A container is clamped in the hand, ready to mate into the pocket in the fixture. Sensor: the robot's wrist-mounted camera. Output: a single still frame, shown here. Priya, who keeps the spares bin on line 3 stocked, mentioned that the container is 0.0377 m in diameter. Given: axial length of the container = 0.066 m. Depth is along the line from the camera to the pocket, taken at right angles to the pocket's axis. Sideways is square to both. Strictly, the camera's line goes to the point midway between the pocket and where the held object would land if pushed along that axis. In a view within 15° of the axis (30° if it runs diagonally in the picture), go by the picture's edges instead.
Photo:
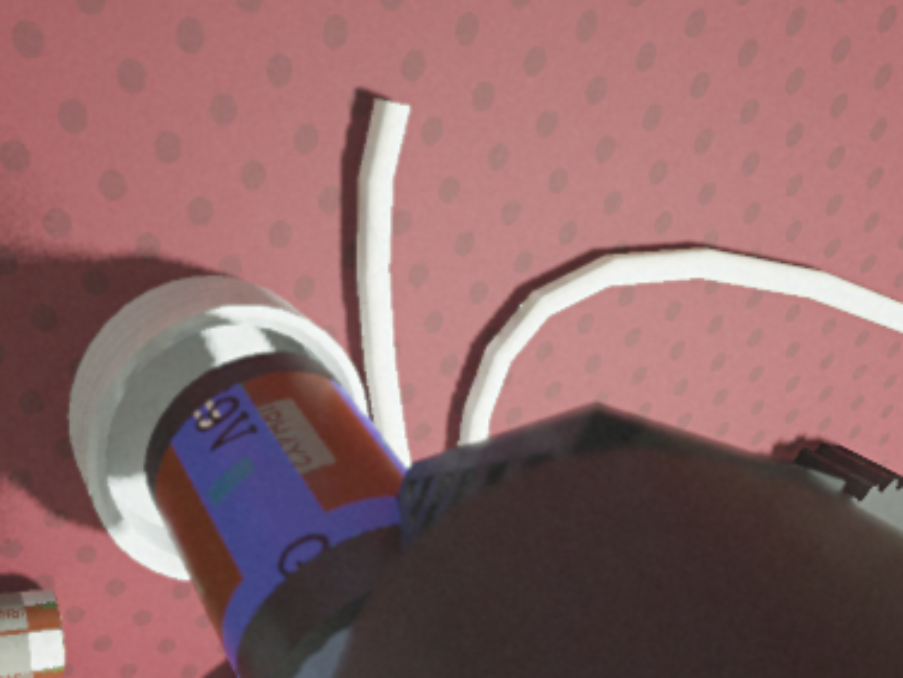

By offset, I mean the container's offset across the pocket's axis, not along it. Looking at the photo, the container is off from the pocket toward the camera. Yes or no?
Yes

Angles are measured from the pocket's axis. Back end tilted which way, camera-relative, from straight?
Away from the camera.

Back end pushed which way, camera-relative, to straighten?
Toward the camera.
